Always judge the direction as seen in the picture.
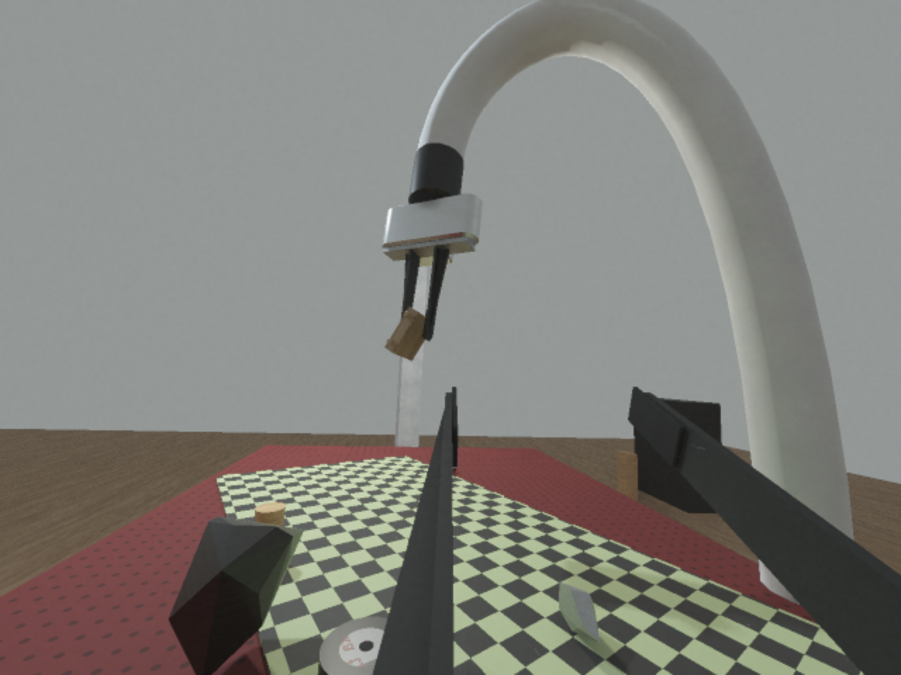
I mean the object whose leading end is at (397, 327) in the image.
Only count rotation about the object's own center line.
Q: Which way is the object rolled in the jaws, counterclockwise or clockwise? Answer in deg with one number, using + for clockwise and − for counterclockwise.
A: +28
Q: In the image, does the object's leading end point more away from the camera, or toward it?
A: Toward
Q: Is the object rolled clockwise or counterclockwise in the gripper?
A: Clockwise
